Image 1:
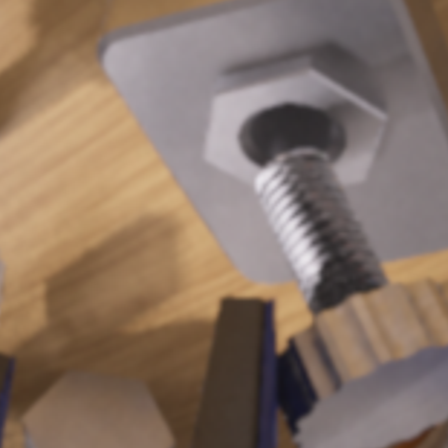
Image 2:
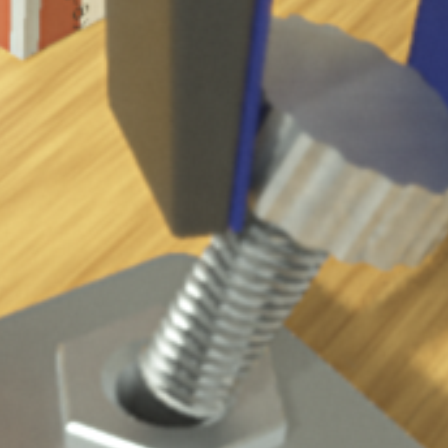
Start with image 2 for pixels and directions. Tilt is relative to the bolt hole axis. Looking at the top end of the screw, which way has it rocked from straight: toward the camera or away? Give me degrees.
Away from the camera, 5°
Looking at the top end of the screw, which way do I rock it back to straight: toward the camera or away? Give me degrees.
Toward the camera, 5°
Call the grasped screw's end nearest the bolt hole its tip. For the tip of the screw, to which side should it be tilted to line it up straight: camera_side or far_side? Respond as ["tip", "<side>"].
["tip", "far_side"]
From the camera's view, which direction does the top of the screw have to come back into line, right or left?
Left
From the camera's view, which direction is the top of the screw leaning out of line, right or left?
Right
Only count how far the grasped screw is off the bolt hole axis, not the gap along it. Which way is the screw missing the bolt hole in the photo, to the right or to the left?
It's missing it to the right.
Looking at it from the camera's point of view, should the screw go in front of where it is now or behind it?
behind
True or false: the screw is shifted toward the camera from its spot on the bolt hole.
True
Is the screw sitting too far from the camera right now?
No
